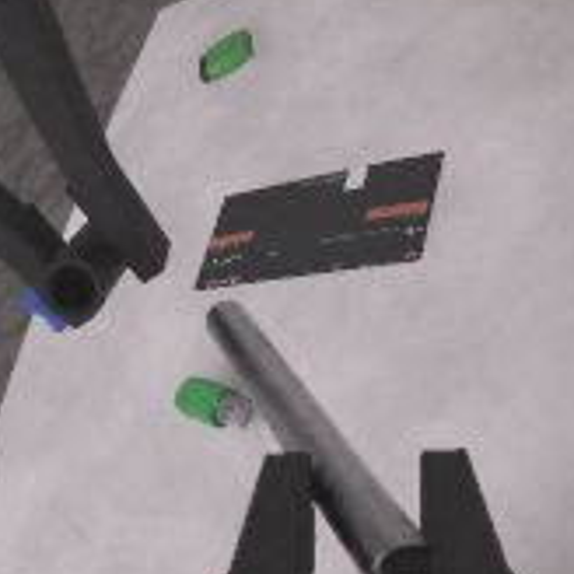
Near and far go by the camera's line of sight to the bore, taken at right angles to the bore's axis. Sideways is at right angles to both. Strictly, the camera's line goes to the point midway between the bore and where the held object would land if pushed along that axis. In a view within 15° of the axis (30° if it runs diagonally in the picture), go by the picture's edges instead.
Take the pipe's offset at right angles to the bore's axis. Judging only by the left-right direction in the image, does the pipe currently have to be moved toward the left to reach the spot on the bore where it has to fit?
Yes
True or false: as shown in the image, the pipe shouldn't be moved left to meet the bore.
False
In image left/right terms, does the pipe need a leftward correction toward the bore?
Yes
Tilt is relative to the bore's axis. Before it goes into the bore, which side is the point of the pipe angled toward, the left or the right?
It's angled toward the left.
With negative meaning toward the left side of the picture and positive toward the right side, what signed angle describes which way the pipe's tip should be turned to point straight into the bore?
+15.3°
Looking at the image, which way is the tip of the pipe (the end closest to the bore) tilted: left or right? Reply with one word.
left
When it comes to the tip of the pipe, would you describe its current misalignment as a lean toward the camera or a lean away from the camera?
Away
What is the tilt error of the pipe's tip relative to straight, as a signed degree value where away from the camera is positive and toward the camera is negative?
+14.1°
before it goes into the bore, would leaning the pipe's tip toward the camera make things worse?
no
